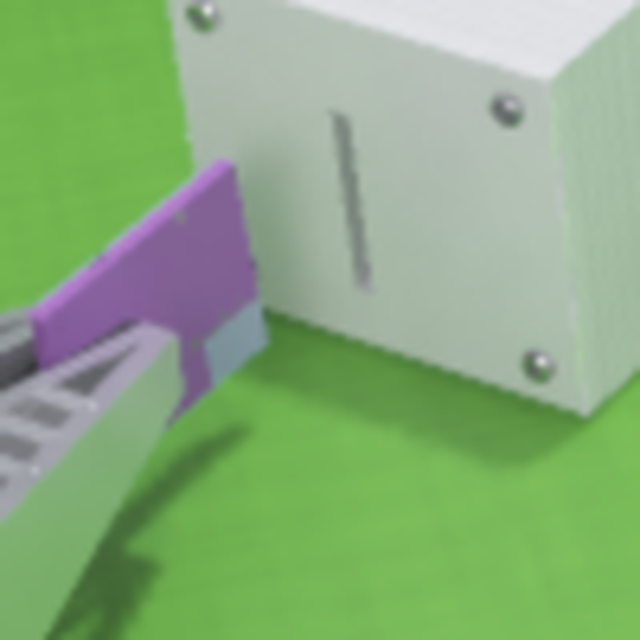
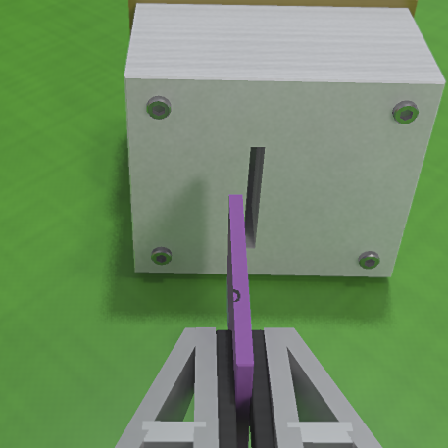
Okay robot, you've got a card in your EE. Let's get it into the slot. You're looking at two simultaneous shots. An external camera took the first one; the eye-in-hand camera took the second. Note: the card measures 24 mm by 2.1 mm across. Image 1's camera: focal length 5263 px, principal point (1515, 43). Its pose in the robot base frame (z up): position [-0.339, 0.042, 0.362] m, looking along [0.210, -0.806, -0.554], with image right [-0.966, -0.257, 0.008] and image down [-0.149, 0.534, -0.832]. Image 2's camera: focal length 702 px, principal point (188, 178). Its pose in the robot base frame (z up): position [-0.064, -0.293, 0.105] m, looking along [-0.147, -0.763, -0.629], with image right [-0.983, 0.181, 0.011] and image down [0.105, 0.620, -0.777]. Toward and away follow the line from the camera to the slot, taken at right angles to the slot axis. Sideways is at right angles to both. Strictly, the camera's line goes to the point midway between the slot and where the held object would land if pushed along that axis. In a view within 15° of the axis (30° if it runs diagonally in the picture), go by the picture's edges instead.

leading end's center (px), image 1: (244, 249)
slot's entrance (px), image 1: (352, 203)
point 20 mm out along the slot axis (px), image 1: (240, 298)
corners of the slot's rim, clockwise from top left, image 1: (330, 110), (349, 115), (373, 294), (355, 288)
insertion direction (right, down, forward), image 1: [0.44, -0.49, 0.75]
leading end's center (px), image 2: (234, 248)
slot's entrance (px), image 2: (252, 200)
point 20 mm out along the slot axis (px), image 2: (259, 281)
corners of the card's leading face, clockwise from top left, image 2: (229, 193), (242, 193), (238, 297), (226, 297)
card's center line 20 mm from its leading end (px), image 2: (238, 346)
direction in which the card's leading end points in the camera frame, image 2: [0.02, -0.63, 0.78]
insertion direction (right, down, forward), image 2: [0.02, -0.63, 0.78]
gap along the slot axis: 14 mm
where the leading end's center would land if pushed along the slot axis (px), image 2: (231, 195)
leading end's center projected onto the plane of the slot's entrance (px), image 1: (322, 185)

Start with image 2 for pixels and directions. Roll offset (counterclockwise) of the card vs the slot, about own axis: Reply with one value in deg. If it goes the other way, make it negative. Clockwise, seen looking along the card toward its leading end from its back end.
+2

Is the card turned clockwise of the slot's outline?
No.

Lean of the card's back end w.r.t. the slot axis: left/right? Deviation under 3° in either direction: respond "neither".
neither

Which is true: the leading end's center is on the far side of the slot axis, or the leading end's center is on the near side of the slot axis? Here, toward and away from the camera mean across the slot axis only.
near side

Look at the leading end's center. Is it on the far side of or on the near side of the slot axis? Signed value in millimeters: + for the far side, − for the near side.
-2
